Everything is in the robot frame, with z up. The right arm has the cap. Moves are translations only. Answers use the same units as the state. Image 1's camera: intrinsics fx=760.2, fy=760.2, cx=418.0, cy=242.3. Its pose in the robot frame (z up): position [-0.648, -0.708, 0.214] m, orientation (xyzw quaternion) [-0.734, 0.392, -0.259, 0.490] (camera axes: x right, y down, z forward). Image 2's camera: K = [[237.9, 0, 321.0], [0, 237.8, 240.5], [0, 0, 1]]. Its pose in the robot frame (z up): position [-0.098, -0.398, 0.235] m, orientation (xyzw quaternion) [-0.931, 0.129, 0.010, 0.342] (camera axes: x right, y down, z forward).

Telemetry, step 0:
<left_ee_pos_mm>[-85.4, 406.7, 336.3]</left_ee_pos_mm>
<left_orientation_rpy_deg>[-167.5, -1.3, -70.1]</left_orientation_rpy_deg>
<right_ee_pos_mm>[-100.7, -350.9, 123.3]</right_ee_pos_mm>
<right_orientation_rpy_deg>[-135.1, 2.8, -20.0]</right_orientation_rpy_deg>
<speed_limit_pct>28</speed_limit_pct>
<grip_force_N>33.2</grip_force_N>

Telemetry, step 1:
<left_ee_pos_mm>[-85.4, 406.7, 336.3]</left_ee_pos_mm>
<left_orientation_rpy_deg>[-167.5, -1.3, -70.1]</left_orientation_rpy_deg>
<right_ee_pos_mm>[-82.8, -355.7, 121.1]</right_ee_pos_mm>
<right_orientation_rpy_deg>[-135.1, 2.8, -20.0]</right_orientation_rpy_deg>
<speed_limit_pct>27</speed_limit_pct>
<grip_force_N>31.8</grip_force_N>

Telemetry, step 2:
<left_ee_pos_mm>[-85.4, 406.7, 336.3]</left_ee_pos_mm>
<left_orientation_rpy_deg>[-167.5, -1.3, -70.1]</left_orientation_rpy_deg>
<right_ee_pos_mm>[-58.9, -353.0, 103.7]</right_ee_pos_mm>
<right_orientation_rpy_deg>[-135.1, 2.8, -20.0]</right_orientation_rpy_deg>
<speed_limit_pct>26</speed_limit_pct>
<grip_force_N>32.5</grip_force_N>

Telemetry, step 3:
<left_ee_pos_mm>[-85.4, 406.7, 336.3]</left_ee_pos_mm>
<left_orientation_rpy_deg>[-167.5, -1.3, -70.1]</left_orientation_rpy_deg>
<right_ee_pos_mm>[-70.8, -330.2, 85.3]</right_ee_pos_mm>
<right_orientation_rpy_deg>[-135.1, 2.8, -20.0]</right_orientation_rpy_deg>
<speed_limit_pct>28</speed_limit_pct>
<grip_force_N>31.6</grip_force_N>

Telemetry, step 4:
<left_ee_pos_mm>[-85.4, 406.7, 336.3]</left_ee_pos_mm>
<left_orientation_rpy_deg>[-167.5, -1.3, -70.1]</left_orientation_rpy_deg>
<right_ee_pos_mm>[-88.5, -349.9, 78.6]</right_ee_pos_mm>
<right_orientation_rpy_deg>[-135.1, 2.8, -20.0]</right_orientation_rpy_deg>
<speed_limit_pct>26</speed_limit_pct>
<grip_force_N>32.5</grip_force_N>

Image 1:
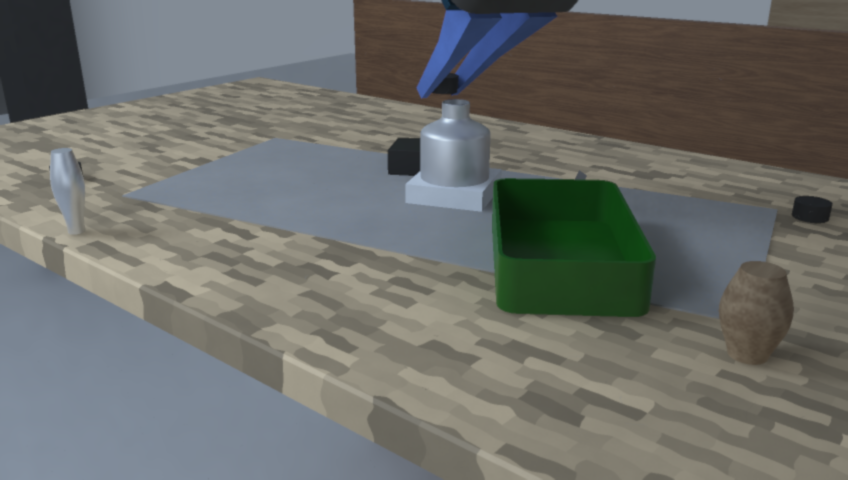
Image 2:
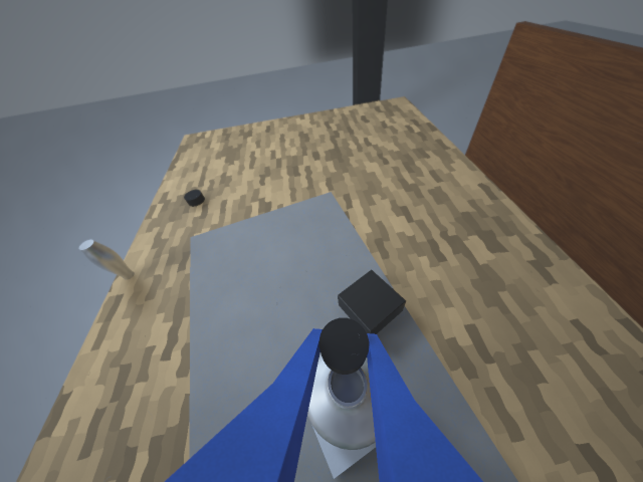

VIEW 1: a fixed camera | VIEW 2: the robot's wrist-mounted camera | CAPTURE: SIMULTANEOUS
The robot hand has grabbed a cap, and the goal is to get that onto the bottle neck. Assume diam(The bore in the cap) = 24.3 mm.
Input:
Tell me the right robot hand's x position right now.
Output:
-88.5
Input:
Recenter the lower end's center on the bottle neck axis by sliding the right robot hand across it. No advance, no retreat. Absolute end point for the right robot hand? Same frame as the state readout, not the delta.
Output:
[-91.7, -366.8, 78.6]
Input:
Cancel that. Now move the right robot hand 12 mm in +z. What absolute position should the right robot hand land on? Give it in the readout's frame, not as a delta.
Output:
[-88.5, -349.9, 90.6]
